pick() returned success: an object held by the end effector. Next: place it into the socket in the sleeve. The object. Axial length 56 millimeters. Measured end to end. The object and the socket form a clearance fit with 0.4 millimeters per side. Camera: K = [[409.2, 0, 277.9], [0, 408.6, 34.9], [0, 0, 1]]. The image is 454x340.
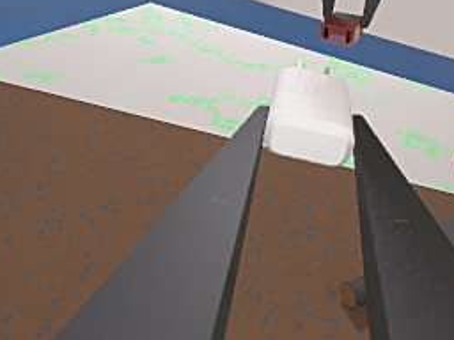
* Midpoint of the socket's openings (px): [336, 35]
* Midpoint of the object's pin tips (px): [311, 69]
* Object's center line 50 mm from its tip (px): [308, 133]
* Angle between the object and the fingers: 0°
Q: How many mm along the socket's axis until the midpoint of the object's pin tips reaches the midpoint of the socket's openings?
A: Unclear at this size: probably 39 to 63 mm. A closer look would settle it.
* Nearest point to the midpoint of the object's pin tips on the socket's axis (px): [311, 63]
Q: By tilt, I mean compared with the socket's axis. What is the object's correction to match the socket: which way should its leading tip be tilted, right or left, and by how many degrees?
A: Right, 16 degrees
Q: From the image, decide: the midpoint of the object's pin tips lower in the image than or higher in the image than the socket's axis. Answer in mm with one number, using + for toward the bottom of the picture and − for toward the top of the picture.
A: 2.7
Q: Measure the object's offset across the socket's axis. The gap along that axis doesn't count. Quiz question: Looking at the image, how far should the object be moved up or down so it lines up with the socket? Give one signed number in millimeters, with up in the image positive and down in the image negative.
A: +2.7 mm
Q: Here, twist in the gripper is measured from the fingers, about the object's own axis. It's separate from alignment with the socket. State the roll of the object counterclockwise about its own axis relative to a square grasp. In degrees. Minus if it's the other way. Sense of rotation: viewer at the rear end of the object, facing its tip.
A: -8
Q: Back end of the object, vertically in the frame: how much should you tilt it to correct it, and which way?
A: 4°, up
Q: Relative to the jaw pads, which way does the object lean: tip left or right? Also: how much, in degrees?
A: 0°
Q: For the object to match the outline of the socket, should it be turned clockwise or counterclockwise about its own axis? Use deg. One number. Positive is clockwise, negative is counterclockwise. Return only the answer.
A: -8
